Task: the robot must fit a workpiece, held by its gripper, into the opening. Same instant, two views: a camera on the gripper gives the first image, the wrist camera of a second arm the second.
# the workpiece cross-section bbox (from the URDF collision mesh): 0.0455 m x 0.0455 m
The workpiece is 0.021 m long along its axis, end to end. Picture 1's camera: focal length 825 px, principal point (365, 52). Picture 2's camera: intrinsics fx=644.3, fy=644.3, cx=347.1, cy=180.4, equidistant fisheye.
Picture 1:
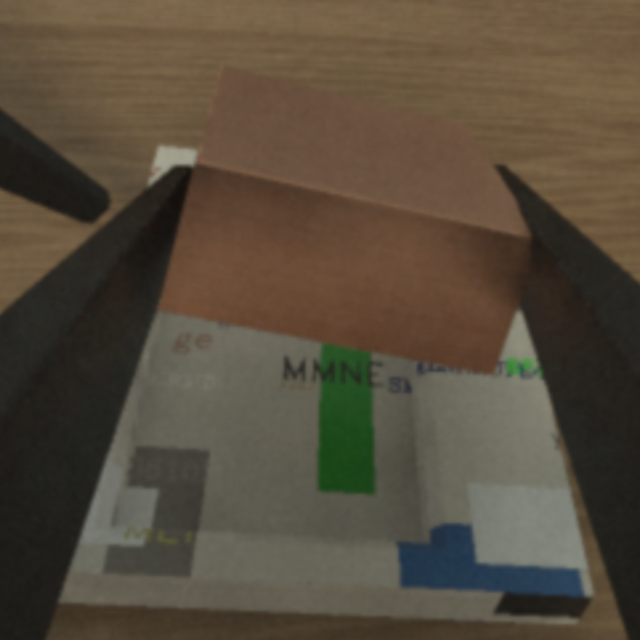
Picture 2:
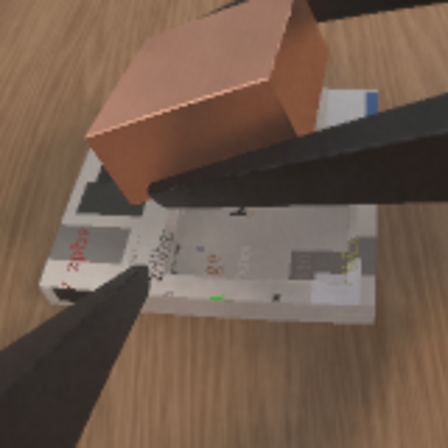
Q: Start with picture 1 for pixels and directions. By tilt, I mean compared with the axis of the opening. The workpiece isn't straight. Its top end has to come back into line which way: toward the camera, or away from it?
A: toward
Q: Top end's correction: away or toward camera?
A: toward
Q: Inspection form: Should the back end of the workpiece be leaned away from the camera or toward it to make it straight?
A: The back end should be leaned 21° toward the camera.
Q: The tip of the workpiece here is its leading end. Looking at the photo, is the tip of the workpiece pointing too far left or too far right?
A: It's pointing too far left.
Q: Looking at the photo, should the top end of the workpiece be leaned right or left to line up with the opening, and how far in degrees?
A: Left, 6°
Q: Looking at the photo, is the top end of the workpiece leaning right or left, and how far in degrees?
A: Right, 6°
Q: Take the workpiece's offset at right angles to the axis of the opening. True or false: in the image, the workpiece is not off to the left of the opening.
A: True
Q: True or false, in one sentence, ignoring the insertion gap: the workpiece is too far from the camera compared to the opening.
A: True, it is too far from the camera.
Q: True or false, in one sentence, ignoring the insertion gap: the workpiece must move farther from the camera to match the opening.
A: False, it must not move farther from the camera.
